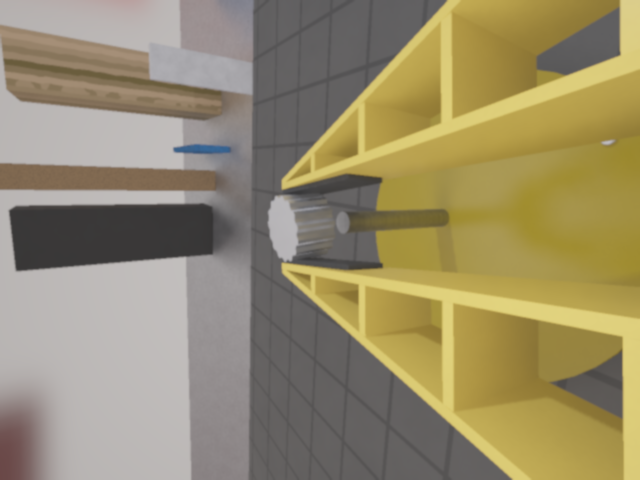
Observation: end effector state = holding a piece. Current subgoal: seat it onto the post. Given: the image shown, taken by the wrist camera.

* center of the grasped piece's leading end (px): (317, 223)
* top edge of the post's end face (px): (342, 211)
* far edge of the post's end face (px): (336, 222)
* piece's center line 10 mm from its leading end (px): (294, 227)
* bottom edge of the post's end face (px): (343, 233)
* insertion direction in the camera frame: [0.85, -0.06, 0.52]
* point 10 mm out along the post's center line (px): (321, 223)
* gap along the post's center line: 11.7 mm
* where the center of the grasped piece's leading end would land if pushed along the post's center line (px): (342, 222)
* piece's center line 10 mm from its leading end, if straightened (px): (294, 224)
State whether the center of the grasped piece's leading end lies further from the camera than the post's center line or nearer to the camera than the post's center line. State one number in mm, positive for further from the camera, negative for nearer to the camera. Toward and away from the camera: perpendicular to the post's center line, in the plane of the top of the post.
0.0
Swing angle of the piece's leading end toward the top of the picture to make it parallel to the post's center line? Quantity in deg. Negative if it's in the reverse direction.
-5
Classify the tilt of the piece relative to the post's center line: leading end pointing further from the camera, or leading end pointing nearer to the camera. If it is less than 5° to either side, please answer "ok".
ok
